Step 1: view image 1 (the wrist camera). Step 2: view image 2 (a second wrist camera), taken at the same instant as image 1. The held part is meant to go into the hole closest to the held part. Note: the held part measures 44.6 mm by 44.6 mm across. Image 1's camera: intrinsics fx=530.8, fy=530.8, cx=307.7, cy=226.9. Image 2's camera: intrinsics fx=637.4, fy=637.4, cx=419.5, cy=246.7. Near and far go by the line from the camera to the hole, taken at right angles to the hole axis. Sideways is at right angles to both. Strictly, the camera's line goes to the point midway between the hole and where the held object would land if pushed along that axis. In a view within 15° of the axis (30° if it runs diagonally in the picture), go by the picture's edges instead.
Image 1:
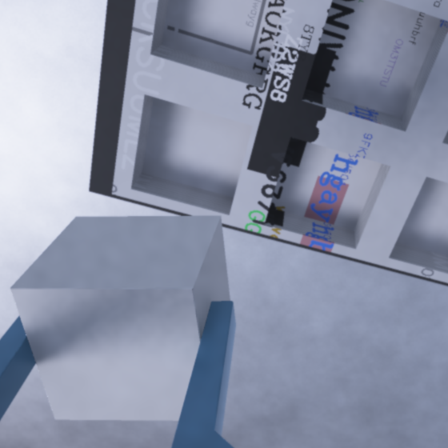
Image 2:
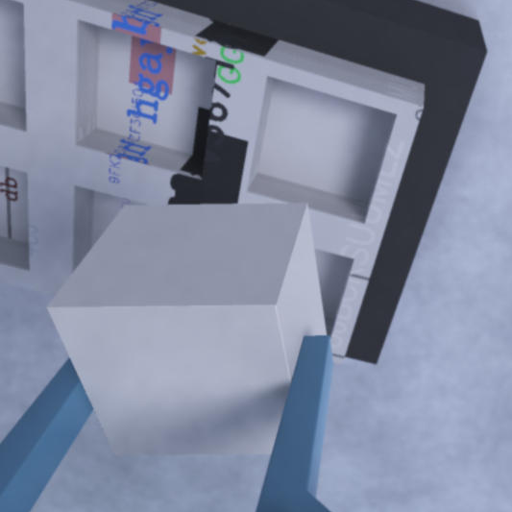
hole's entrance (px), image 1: (189, 158)
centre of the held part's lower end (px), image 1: (159, 277)
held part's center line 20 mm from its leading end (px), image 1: (140, 315)
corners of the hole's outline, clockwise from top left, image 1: (144, 94), (252, 125), (229, 215), (130, 189)
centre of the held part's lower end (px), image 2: (233, 277)
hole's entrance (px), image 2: (319, 154)
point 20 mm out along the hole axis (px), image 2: (310, 176)
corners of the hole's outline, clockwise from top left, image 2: (267, 75), (397, 114), (364, 223), (246, 191)
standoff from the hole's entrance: 87.6 mm
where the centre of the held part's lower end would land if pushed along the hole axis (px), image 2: (296, 147)
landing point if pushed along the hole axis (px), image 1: (208, 164)
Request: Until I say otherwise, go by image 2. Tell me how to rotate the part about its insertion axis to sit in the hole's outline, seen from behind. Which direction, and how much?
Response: Clockwise, 18 degrees
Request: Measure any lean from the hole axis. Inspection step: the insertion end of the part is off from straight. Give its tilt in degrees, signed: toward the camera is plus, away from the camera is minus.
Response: 3°
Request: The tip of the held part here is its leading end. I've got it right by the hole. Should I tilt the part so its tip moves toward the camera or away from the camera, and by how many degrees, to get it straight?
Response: Tip away from the camera, 3°
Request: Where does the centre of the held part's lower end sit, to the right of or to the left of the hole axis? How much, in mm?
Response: 8.8 mm left
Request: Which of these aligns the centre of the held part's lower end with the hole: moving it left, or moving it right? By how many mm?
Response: 8.8 mm right
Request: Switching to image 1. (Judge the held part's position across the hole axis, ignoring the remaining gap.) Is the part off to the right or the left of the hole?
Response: It's off to the right.
